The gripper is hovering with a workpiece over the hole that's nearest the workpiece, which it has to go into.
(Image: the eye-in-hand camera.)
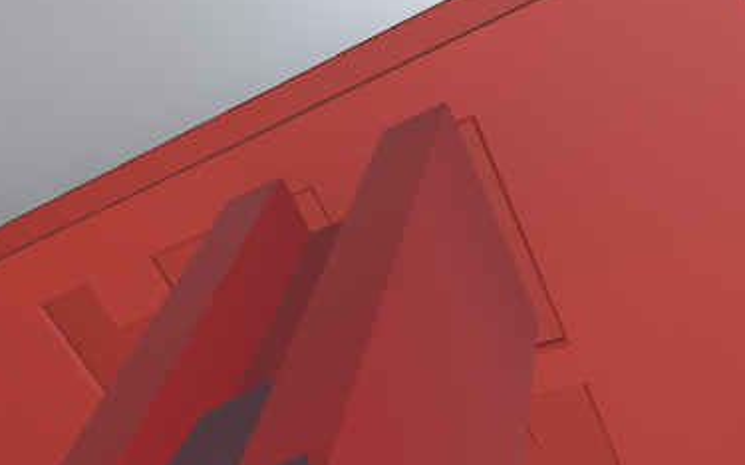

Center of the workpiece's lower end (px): (383, 260)
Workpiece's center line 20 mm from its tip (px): (361, 326)
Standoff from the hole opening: 3.1 mm
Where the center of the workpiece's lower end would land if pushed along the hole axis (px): (387, 250)
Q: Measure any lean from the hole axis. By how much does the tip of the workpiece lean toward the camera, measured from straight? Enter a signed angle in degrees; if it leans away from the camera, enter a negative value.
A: -1.8°
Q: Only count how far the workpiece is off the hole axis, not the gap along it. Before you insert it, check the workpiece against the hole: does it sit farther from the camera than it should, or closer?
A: Closer
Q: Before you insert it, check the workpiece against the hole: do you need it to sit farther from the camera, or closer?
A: Farther
